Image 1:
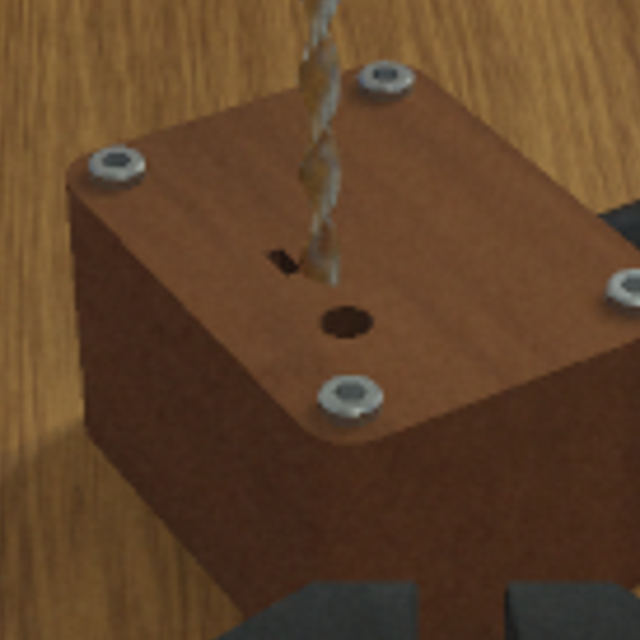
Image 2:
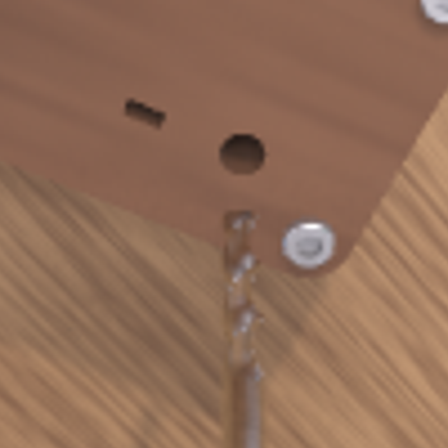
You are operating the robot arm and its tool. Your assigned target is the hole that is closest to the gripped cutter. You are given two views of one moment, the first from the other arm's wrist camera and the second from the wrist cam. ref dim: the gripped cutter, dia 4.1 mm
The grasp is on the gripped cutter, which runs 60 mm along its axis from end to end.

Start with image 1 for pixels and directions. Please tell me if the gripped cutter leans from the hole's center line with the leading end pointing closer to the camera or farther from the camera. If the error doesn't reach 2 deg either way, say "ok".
ok
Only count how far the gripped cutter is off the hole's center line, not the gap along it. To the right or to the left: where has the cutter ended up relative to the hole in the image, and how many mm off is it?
To the left, 2.4 mm
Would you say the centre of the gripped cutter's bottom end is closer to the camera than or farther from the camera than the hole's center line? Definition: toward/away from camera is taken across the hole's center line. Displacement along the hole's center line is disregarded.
Closer
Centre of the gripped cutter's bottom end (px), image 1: (321, 277)
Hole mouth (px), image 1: (346, 322)
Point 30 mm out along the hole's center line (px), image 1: (345, 64)
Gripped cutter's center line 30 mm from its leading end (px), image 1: (318, 9)
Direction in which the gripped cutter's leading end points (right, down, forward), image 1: [-0.01, 0.77, 0.63]
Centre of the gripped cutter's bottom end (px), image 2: (240, 217)
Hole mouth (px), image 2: (242, 154)
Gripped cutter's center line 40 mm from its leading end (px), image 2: (244, 433)
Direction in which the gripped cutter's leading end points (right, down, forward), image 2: [0.00, -0.60, 0.80]
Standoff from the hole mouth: 7.7 mm
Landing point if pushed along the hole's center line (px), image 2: (239, 184)
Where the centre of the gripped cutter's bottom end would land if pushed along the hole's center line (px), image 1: (321, 340)
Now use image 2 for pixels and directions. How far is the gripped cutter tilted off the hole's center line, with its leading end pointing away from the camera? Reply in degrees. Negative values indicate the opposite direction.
0
